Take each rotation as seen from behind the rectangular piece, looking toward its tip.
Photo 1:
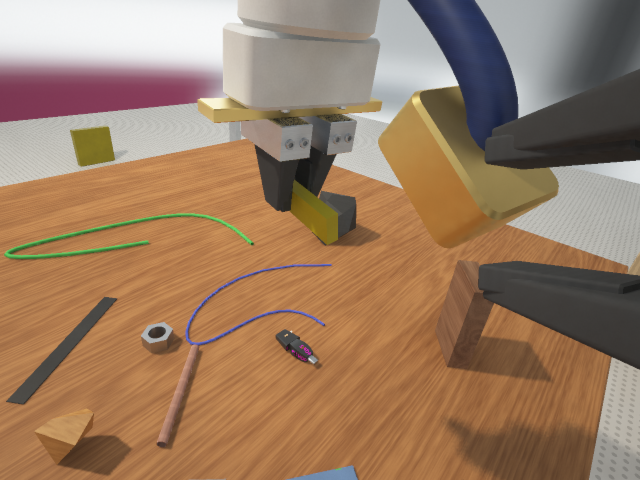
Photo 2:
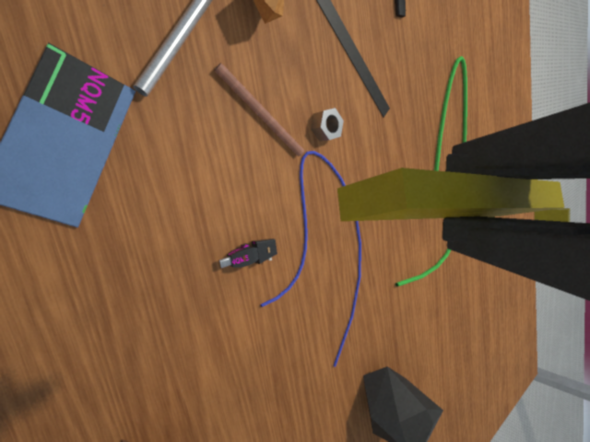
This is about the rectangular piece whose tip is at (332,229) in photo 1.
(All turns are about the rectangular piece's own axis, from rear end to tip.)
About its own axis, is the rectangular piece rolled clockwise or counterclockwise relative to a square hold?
Clockwise
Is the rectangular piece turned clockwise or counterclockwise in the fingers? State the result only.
Clockwise
